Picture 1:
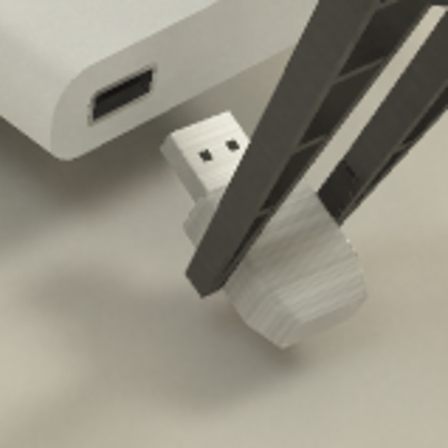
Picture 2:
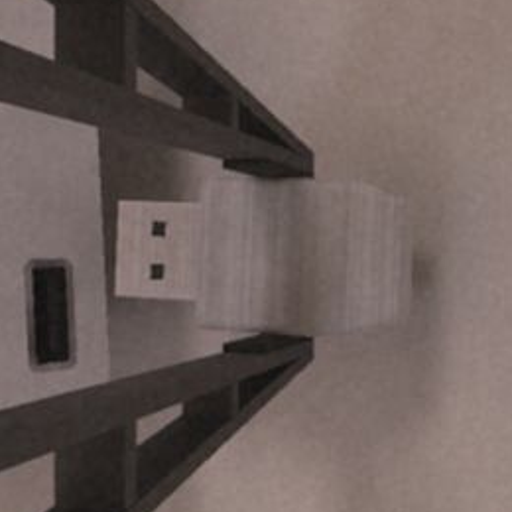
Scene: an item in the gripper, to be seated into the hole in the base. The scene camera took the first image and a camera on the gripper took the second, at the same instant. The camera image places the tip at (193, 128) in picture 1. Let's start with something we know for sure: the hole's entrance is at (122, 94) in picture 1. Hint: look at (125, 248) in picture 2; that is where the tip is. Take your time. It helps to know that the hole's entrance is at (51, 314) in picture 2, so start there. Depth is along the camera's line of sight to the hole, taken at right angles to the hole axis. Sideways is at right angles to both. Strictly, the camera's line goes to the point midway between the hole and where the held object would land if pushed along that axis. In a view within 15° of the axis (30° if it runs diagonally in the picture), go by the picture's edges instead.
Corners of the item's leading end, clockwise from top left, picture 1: (168, 132), (229, 109), (218, 125), (158, 148)
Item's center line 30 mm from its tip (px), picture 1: (300, 287)
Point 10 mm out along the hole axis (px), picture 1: (168, 127)
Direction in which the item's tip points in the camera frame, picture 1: [-0.51, -0.79, 0.34]
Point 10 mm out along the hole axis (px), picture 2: (102, 312)
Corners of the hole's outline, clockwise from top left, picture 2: (31, 266), (65, 266), (70, 361), (36, 365)
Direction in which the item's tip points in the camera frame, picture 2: [-0.99, -0.04, 0.17]
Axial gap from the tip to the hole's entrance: 8.3 mm
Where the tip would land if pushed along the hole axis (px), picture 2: (83, 252)
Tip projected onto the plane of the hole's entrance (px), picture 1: (155, 101)
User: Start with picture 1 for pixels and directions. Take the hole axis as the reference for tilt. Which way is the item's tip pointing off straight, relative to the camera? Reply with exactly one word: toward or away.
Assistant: toward
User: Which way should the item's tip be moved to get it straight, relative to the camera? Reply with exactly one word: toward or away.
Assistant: away
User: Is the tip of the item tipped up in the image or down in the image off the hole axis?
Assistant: Up
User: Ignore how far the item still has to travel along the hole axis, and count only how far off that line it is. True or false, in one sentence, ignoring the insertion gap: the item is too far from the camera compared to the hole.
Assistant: True, it is too far from the camera.
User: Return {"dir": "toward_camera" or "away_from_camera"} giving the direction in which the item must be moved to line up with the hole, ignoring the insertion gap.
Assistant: {"dir": "toward_camera"}
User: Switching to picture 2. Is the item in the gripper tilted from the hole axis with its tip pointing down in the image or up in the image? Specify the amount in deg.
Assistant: Up, 7°
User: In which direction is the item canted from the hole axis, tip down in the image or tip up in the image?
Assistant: Up
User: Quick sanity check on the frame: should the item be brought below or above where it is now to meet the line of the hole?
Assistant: Below
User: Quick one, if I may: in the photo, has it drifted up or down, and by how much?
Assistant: Up, 7.7 mm
